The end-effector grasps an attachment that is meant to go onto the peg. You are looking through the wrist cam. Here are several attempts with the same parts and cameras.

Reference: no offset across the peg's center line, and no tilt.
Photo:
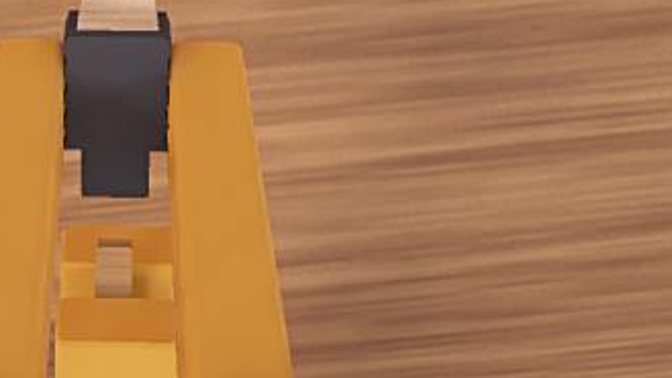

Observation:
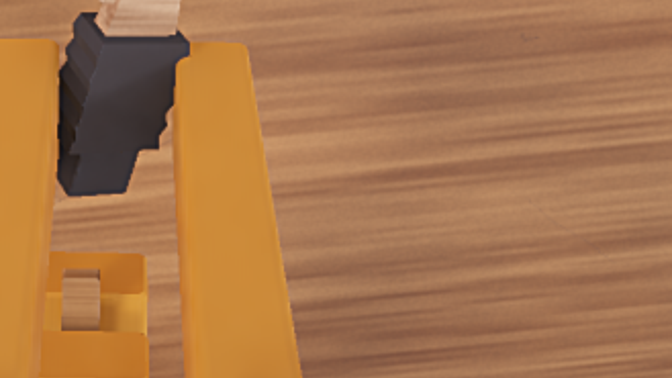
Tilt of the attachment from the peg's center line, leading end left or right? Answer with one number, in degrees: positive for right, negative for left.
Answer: -14.4
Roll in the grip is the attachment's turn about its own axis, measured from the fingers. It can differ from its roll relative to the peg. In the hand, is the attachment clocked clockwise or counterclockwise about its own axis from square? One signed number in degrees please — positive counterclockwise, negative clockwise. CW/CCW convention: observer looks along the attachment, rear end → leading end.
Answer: 26.5
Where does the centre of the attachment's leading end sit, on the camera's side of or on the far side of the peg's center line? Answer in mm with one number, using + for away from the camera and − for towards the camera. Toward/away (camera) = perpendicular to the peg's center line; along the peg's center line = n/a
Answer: 9.0
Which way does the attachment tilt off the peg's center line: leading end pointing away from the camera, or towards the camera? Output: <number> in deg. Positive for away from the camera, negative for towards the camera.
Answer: 0.5
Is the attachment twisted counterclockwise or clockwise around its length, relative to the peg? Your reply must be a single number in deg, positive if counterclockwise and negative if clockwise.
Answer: 26.5
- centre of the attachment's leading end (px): (87,181)
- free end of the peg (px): (81,273)
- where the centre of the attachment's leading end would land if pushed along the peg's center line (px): (86,233)
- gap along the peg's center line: 8.9 mm
